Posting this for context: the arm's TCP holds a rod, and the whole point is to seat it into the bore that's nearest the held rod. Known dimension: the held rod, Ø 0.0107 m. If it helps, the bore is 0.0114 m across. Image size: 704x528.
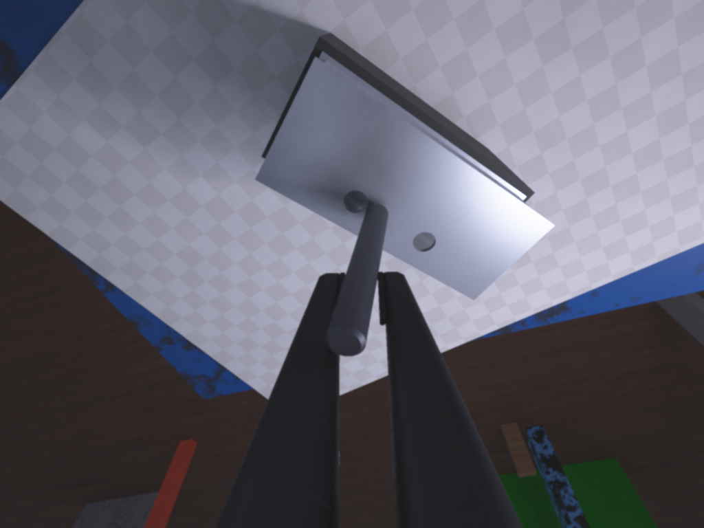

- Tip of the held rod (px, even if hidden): (377, 213)
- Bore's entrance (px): (355, 202)
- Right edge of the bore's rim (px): (367, 201)
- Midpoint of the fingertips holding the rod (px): (361, 274)
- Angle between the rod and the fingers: 31.5°
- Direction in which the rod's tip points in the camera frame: [0.15, -0.50, 0.85]
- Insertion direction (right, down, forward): [0.00, -0.56, 0.83]
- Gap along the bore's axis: 2 mm
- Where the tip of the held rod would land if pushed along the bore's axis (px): (376, 211)
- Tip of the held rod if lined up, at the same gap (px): (355, 204)
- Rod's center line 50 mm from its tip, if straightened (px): (384, 278)
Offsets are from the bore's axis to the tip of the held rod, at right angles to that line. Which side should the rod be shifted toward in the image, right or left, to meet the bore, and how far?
Left, 10 mm
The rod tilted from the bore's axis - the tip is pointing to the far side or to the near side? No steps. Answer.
Far side
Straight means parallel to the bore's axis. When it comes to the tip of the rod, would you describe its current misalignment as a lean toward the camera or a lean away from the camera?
Away
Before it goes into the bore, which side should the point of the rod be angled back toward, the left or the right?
It should be angled back toward the left.
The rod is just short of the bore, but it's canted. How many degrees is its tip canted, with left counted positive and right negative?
-8.2°
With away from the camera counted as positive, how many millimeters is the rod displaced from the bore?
6 mm
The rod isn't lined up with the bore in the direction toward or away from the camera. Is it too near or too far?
Too far
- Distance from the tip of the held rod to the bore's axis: 11 mm
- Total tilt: 9.2°
